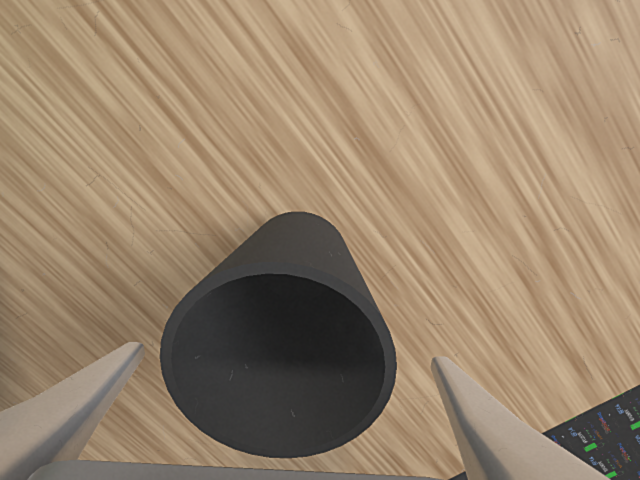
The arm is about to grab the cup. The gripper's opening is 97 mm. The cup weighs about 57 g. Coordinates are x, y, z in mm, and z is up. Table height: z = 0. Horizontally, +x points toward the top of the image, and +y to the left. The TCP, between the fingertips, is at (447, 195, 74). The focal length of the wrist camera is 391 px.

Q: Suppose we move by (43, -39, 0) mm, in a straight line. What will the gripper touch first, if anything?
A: The cup
